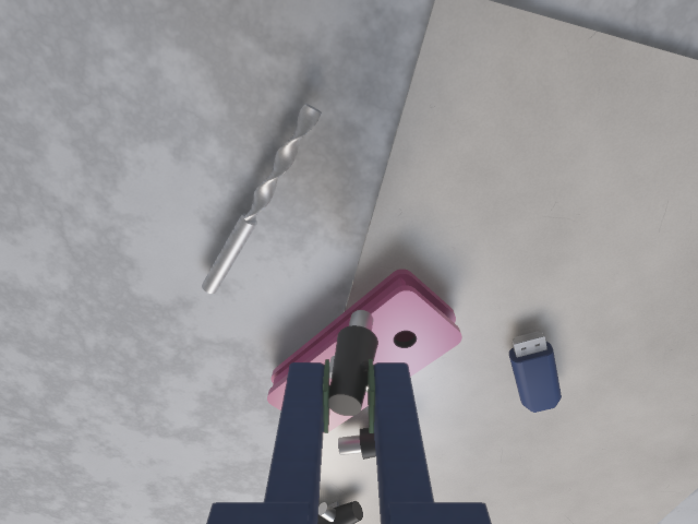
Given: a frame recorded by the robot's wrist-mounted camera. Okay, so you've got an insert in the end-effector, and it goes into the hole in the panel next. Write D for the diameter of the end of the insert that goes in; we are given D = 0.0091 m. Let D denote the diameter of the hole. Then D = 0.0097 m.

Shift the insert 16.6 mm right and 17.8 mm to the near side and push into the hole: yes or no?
No. That move goes the wrong way. Tilt the insert's tail end 10° right and 3° to the near side, pivoting on its leading end. Shift the insert 16.6 mm right and 17.8 mm to the far side. Then guide it straight in.
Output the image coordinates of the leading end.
(362, 318)
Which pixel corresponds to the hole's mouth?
(405, 339)
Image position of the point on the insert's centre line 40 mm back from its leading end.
(345, 402)
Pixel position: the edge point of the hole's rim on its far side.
(405, 347)
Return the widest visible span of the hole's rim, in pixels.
23 px
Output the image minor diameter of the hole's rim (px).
17 px
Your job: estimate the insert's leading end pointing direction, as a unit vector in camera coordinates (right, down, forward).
[0.16, -0.58, 0.80]
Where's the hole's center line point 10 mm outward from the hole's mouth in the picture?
(407, 356)
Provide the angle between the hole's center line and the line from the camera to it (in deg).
42°
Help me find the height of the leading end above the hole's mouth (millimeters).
4.9 mm
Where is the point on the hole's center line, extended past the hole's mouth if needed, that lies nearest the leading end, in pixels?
(406, 347)
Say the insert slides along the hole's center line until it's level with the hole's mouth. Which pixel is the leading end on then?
(361, 310)
